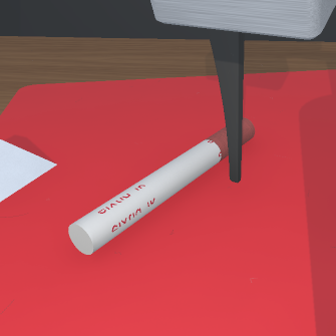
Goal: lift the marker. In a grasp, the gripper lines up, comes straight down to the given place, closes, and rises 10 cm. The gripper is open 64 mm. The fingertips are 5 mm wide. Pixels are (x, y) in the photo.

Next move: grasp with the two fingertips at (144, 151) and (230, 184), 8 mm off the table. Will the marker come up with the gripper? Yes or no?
Yes
